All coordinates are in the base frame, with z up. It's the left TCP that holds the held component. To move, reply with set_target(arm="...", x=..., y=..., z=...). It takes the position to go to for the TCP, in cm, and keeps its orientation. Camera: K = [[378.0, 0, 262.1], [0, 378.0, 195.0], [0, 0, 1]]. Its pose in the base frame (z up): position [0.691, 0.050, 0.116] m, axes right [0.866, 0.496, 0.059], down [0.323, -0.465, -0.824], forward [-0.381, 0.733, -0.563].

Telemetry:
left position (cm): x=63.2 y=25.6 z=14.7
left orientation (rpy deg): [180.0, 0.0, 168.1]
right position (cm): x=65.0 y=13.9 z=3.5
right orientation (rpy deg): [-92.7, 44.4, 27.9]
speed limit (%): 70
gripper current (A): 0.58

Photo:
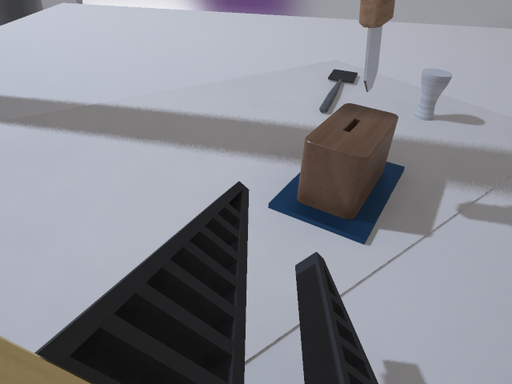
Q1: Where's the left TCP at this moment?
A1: x=63.2 y=25.6 z=14.7
